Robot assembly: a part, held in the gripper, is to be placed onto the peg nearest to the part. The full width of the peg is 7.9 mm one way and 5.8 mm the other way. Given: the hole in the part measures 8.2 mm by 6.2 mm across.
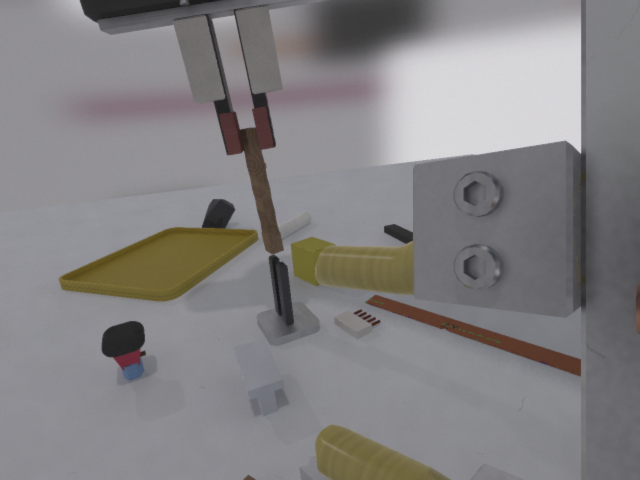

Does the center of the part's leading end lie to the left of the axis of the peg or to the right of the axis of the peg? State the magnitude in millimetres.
1.4 mm right

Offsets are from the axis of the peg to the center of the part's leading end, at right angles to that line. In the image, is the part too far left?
No

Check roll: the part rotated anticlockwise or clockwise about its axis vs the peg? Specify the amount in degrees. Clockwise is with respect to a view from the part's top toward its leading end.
Hard to tell from this view: somewhere between 2 deg clockwise and 27 deg anticlockwise. I'd look again from closer, or from another side.

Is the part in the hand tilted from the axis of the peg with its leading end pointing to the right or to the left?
Right

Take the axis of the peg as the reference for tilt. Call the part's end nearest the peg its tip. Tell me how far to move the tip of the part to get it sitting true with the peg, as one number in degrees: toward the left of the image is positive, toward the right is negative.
5°

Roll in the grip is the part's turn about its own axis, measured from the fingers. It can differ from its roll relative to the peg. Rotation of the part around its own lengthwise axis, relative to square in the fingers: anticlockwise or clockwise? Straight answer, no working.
Anticlockwise

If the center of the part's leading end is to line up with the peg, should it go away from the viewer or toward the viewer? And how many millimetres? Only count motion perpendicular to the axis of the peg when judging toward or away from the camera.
1.7 mm toward

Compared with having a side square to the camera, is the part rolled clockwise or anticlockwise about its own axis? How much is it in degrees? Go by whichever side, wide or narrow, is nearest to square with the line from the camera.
Hard to tell from this view: somewhere between 6 deg anticlockwise and 34 deg anticlockwise. I'd look again from closer, or from another side.

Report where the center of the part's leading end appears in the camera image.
(274, 250)

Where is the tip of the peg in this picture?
(273, 256)

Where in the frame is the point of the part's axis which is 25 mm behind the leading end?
(267, 218)

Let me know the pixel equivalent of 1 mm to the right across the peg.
1.4

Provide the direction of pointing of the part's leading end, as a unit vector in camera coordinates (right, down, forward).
[0.15, 0.92, 0.37]

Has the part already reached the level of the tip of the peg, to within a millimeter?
No

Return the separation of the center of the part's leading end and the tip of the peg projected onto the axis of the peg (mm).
3.5

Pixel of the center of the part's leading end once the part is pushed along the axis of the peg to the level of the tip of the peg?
(275, 254)

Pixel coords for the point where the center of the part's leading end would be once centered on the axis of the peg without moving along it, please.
(273, 251)
